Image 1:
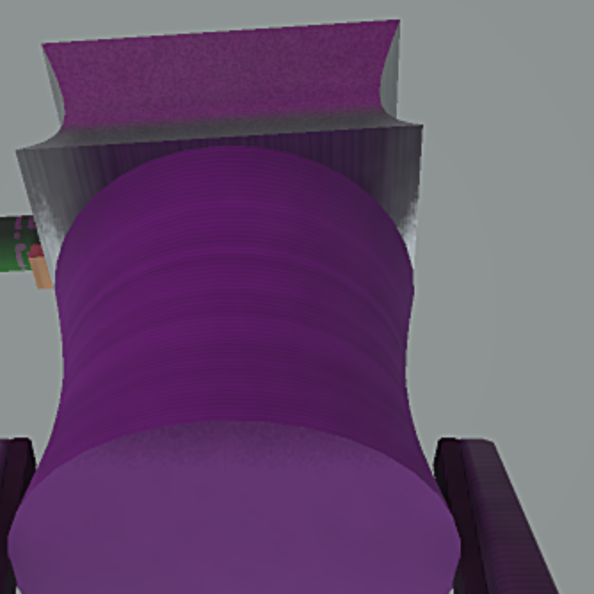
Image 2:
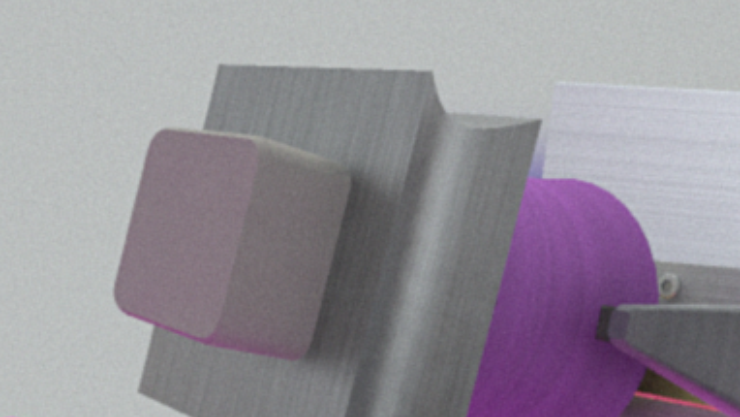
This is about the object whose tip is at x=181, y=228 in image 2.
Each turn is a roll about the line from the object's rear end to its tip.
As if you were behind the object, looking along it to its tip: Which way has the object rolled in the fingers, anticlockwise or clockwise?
Anticlockwise
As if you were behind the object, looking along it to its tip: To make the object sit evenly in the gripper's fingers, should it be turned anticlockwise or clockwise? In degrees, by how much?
Clockwise, 4 deg
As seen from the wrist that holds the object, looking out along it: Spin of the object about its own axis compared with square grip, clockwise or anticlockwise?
Anticlockwise
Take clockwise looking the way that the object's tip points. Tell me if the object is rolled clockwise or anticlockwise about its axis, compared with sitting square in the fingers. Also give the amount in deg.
Anticlockwise, 4 deg
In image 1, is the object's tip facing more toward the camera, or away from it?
Away
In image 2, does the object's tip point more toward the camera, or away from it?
Toward
